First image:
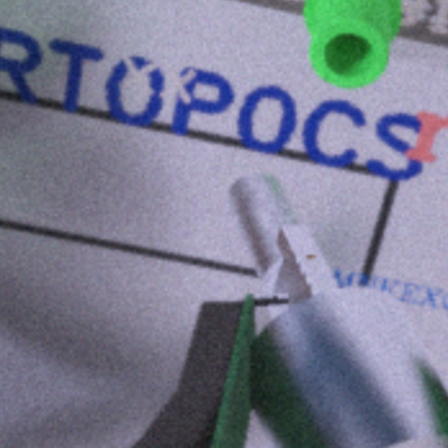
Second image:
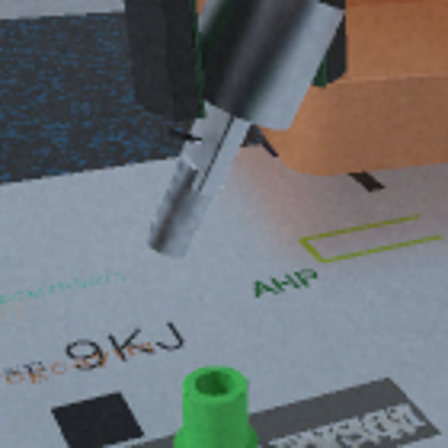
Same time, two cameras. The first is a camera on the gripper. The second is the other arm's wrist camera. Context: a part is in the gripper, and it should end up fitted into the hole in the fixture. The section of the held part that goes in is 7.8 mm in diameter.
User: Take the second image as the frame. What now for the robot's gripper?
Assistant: Tilt the part's tail end 24° left and 6° toward the camera, pivoting on its tip. Move the part 0.89 cm right and 0.83 cm away from the camera. Then guide it straight in.
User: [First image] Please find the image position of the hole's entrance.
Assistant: (349, 55)
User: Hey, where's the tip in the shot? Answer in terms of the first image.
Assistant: (252, 191)
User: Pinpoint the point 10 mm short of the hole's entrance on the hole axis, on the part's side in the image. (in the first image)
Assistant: (346, 85)
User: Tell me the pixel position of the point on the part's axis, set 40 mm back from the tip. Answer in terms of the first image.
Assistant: (354, 413)
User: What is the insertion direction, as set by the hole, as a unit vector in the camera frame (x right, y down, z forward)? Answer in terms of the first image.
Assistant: [0.01, -0.50, 0.87]
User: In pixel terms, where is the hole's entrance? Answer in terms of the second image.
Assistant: (215, 383)
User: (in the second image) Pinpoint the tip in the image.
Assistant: (165, 247)
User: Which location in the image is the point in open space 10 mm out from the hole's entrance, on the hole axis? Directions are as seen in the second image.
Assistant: (214, 343)
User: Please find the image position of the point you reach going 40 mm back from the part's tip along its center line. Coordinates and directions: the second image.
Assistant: (257, 46)
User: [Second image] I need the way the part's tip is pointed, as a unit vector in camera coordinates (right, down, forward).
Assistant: [-0.44, 0.84, 0.33]
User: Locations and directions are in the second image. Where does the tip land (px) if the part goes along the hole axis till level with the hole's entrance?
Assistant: (171, 409)
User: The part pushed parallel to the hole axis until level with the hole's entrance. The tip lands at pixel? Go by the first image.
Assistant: (278, 65)
